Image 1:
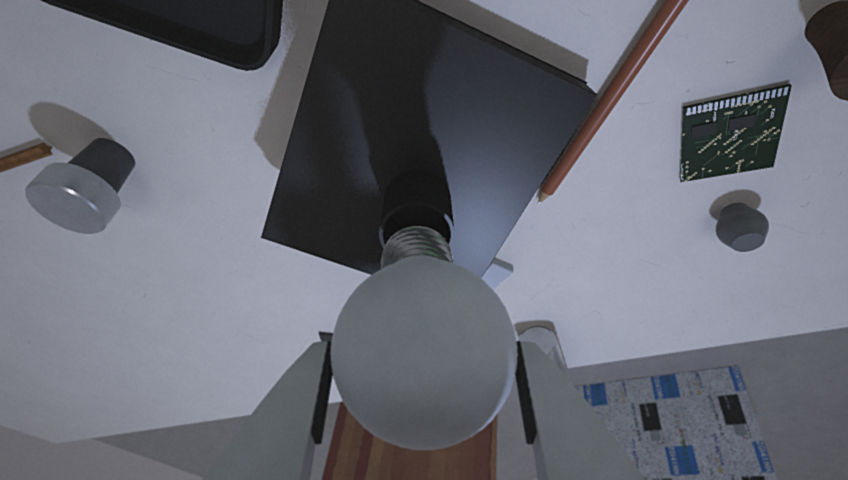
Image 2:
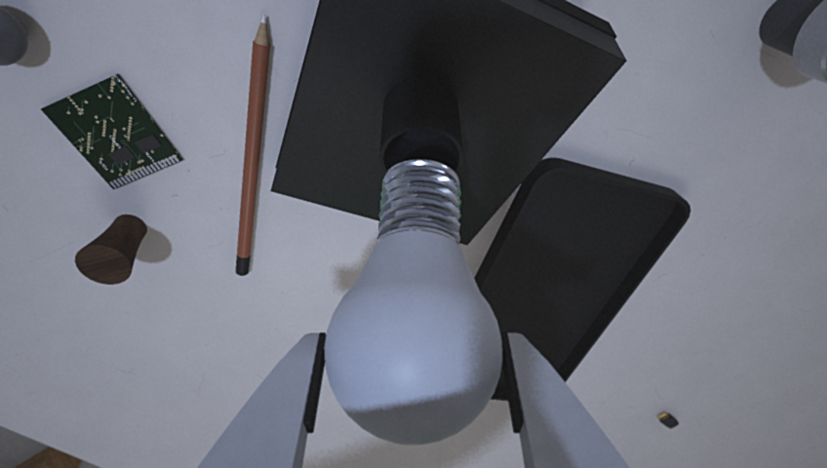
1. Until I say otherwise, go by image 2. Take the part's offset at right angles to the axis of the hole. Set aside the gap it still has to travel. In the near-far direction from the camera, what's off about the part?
It's too near the camera.
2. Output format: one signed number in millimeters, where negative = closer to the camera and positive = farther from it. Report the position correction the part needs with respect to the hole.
1.4
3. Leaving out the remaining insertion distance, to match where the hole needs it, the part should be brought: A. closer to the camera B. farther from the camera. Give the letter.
B
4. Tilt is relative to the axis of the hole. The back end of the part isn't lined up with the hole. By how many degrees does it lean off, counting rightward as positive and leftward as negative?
-3°
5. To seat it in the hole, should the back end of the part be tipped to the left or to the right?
right
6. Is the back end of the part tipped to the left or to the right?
left
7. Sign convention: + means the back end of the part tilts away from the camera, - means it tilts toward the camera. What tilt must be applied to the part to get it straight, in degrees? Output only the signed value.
-9
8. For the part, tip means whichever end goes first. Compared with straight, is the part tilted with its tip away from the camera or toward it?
It's tilted with its tip toward the camera.
